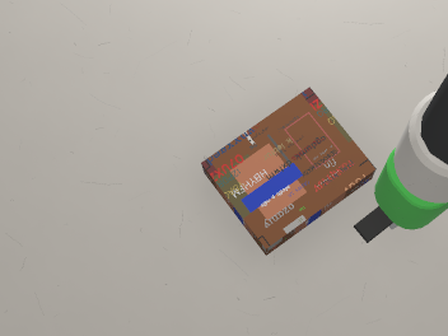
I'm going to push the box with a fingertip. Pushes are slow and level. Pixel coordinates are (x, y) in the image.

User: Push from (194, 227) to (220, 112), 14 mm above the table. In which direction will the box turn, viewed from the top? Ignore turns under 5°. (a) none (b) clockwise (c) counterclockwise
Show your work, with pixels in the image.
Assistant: In the image, it goes mostly up.
The center of mass is at (288, 171).
The push's line passes left of the center of mass.
Pushing up, left of the center of mass, turns it clockwise.
Answer: b
